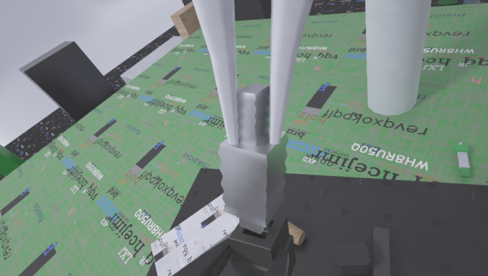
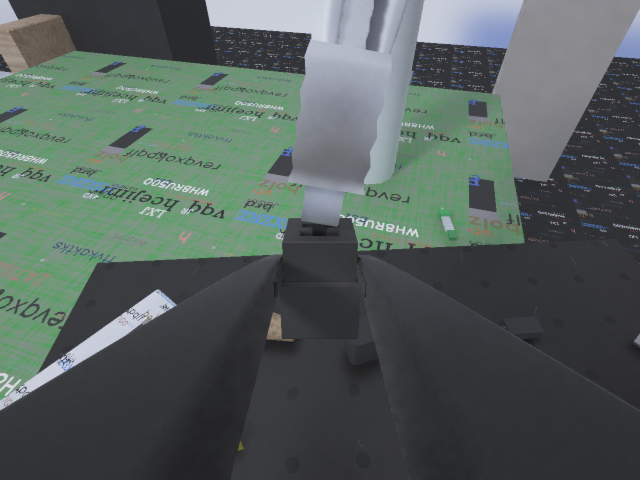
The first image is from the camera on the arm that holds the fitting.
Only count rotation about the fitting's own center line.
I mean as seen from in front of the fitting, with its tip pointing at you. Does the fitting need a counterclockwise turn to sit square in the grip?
no
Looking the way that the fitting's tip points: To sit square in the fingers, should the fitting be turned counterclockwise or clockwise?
counterclockwise
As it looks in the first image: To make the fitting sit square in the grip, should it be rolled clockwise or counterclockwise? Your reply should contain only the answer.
counterclockwise
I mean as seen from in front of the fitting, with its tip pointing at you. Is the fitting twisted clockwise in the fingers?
no
